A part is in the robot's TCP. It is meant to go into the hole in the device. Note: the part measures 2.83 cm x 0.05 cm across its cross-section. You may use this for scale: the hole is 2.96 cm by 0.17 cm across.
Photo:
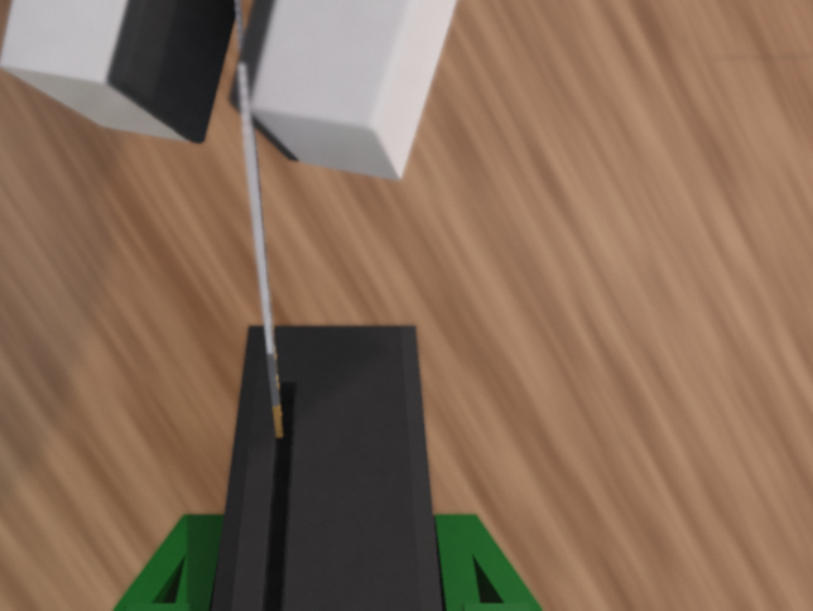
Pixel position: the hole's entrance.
[279, 499]
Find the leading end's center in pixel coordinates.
[268, 300]
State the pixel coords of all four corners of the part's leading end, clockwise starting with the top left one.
[257, 204], [262, 204], [282, 428], [275, 429]
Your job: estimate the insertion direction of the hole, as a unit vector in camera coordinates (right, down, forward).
[0.00, 0.74, 0.68]
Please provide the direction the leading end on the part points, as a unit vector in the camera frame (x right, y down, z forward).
[0.00, 0.74, 0.68]
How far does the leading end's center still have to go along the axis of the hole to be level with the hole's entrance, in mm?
21.4 mm
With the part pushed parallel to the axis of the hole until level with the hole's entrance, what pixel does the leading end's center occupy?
[282, 434]
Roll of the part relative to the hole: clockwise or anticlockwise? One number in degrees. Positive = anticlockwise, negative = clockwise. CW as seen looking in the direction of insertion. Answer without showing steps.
8
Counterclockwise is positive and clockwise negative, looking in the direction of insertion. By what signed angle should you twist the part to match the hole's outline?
-8°
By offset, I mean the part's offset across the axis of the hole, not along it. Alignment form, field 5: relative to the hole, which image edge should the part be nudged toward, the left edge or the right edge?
Left edge
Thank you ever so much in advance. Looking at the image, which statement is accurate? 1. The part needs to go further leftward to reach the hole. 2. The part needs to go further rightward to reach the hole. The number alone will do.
1
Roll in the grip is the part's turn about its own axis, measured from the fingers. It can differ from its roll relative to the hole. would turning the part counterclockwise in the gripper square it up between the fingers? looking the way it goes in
no
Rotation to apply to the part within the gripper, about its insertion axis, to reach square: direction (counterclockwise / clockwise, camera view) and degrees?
clockwise, 25°
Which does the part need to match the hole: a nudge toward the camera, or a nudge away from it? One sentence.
It needs a nudge toward the camera.
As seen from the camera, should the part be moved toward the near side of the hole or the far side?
near
